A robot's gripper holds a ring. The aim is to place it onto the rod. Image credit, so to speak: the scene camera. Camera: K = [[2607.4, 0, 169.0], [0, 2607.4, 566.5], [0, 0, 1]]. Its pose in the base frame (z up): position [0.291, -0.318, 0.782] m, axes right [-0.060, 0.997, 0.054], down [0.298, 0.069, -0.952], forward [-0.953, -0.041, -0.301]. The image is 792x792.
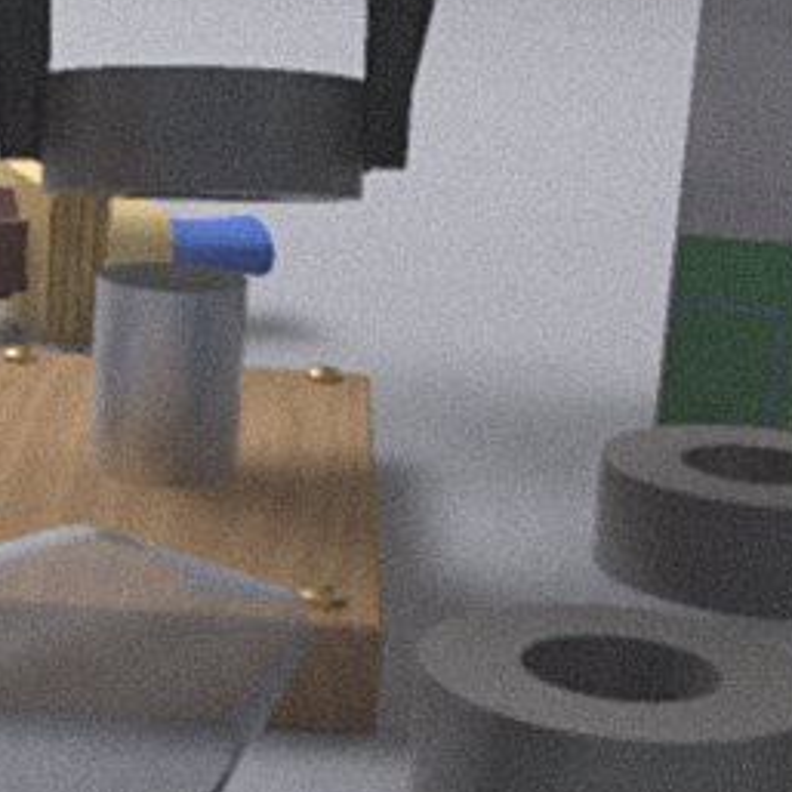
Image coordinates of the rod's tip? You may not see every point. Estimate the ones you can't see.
[172, 276]
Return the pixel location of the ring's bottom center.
[201, 196]
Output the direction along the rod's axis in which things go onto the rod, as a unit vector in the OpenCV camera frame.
[-0.05, 0.95, 0.30]
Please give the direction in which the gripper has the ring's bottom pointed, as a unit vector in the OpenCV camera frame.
[-0.03, 0.99, 0.10]
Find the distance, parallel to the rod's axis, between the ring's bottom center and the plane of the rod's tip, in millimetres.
7.6 mm
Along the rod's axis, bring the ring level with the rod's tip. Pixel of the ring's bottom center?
[197, 268]
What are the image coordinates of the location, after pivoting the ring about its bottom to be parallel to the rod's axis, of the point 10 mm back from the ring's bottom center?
[207, 100]
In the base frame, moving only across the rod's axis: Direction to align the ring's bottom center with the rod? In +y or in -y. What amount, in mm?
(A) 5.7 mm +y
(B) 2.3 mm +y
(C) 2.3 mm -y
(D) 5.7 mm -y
C
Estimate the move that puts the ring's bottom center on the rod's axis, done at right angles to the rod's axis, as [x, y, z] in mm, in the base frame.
[5.5, -2.3, 0.0]
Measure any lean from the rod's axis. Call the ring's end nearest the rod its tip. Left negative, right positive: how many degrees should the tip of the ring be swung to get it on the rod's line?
-2°
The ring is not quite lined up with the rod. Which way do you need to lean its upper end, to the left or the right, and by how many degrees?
To the right, 2°
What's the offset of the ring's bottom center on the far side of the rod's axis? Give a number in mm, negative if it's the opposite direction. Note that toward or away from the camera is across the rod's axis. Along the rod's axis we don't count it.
+5.4
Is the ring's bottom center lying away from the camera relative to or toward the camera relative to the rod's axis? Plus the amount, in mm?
away, 5.4 mm
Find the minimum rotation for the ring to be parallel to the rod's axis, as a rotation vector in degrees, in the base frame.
[-2, 11, 0]
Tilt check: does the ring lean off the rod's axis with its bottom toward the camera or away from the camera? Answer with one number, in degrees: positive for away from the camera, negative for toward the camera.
-12
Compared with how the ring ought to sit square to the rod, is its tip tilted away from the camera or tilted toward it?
Toward it
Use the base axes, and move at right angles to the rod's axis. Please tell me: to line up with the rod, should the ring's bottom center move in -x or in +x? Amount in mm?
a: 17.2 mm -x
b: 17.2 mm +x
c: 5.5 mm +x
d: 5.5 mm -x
c
